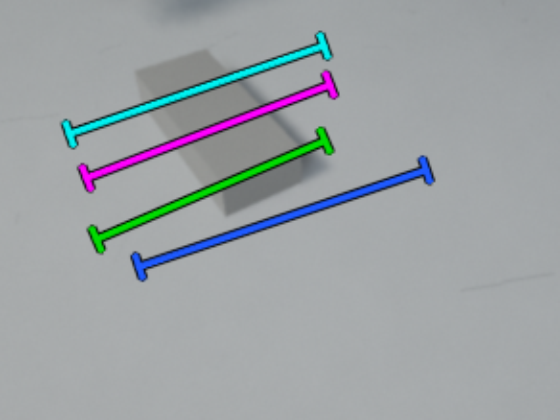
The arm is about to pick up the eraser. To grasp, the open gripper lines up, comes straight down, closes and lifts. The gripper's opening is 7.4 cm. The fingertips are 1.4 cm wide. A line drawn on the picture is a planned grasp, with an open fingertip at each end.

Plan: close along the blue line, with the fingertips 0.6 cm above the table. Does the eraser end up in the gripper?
No.
